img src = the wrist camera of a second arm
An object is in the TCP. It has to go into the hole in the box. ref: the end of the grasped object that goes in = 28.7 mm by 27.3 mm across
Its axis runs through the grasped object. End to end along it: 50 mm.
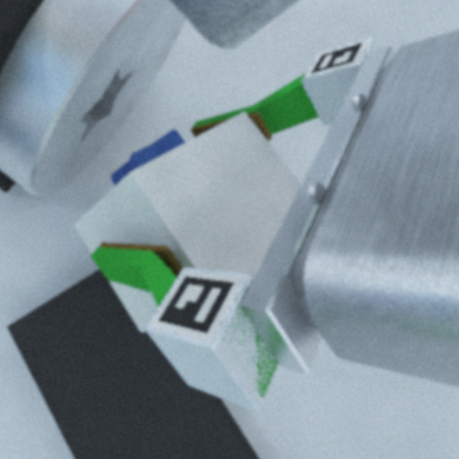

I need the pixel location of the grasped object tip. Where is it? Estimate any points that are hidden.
(144, 152)
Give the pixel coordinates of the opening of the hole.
(104, 104)
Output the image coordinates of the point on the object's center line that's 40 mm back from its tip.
(212, 250)
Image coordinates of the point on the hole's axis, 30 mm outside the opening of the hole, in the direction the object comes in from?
(172, 151)
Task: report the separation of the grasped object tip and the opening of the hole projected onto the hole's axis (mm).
22.5 mm
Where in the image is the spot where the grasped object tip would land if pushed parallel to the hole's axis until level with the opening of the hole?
(94, 116)
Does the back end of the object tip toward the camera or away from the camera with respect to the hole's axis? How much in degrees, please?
toward, 4 deg
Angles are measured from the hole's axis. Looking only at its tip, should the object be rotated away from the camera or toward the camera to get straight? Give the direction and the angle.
Toward the camera, 4°
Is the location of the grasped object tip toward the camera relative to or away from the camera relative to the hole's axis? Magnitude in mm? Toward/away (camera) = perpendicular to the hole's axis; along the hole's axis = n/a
Unclear from this view: probably between 7.0 mm toward and 5.0 mm away. A closer look or another angle would help.
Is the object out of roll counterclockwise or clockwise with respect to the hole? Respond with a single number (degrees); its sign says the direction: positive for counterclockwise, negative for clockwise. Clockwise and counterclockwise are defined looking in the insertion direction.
-21
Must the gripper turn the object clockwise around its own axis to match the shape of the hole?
no
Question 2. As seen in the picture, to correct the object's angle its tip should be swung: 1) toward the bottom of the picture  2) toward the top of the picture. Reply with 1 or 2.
1
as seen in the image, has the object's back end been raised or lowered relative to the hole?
it's been lowered.
